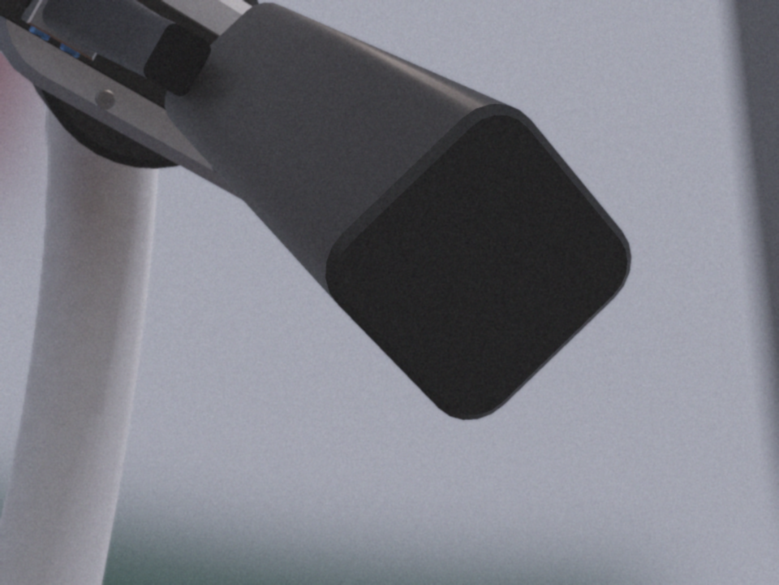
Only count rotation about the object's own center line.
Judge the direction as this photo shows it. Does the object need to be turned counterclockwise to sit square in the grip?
Yes

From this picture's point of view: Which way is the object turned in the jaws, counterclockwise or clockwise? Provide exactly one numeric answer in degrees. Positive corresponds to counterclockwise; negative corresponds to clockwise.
-16

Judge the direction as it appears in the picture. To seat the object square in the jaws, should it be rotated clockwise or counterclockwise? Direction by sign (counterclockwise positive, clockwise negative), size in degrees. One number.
16
